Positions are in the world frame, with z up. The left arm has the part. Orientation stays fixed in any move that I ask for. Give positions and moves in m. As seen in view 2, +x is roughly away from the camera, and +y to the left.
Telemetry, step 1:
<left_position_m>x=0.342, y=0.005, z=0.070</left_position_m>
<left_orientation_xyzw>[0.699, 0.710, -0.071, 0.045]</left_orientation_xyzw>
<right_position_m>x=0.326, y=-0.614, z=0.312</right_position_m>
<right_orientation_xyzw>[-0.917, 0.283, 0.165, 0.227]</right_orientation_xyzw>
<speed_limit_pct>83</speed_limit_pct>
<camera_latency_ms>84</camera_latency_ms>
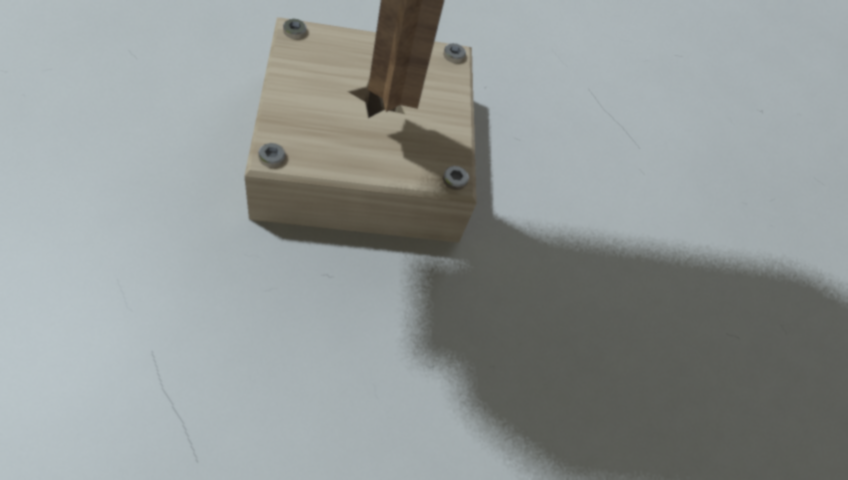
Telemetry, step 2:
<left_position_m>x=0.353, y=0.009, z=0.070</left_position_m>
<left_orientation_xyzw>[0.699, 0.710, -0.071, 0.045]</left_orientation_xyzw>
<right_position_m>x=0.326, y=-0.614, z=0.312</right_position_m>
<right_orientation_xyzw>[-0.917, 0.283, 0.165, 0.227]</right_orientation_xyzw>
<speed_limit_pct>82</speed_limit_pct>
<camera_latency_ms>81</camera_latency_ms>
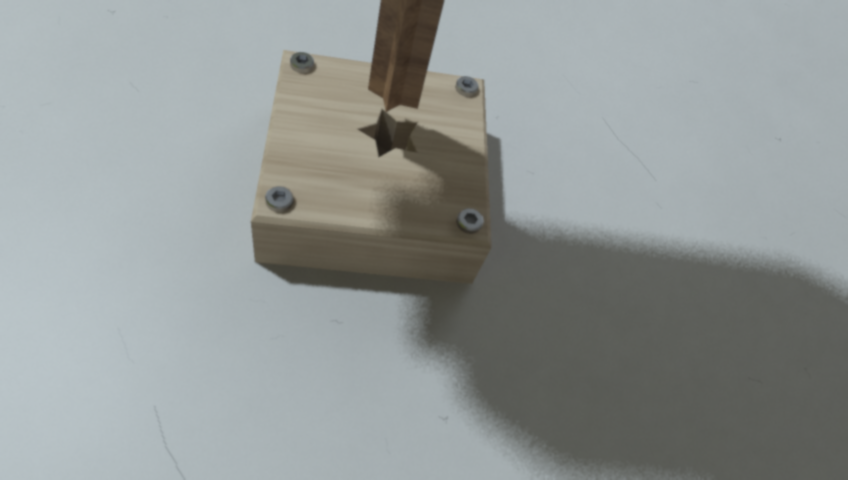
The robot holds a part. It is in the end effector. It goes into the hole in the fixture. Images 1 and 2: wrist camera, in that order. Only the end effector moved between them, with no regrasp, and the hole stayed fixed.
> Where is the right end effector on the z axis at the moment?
0.312

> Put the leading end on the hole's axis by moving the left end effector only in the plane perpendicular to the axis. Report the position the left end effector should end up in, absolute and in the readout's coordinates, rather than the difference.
x=0.351, y=0.008, z=0.070
